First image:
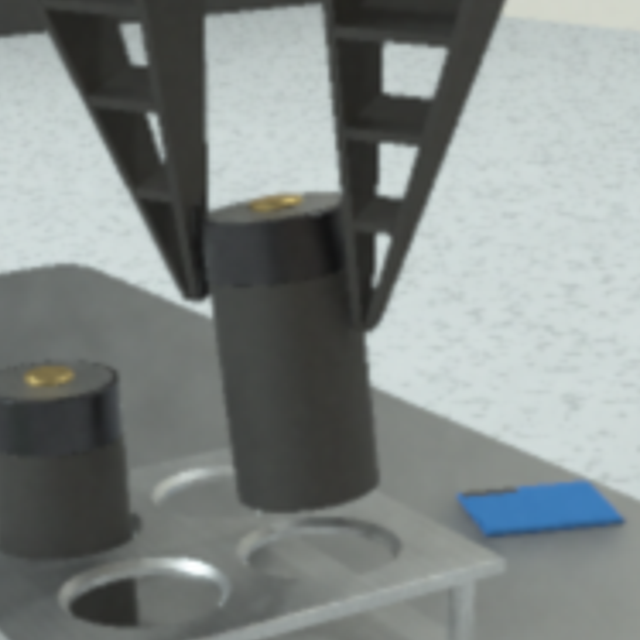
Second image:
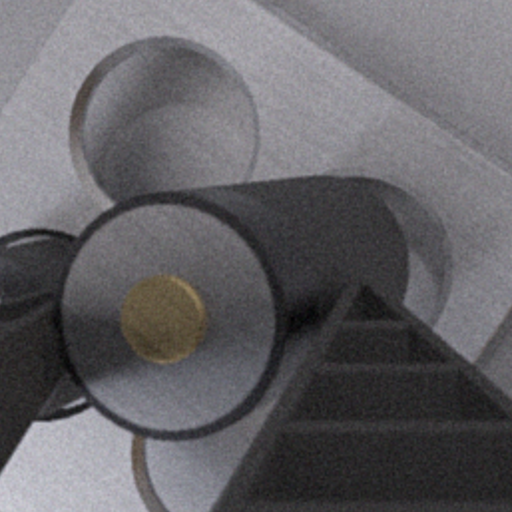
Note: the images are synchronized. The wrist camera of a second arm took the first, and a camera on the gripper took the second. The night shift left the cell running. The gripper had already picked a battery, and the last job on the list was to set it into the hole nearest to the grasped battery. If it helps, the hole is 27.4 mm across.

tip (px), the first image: (308, 489)
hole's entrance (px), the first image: (319, 546)
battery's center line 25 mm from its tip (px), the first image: (292, 353)
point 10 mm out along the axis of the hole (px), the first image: (318, 495)
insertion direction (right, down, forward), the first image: [0.05, 0.87, 0.48]
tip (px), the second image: (322, 265)
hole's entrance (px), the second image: (354, 266)
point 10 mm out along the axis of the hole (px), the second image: (340, 274)
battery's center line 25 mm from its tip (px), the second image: (257, 287)
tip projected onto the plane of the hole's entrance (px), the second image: (338, 258)
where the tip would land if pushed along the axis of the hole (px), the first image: (309, 542)

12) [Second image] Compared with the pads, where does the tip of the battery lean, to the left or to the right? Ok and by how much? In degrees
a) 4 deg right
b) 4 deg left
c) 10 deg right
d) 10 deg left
c

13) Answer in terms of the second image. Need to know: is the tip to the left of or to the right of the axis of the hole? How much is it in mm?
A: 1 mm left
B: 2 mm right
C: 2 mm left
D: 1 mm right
C

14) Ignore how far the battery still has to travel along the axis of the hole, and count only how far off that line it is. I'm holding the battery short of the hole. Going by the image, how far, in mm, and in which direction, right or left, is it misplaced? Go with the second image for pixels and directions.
2 mm, left

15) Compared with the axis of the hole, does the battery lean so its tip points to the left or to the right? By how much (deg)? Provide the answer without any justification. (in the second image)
5 deg right

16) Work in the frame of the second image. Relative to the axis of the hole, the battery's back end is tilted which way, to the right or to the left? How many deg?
5 deg left

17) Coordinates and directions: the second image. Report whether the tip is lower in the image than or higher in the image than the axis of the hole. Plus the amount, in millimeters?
1 mm higher

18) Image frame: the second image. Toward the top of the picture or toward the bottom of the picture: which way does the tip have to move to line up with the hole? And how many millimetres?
1 mm down

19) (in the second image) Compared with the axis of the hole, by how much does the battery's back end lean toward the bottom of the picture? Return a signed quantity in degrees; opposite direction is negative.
0

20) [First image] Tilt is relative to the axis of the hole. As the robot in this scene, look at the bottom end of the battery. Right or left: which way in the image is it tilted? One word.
right
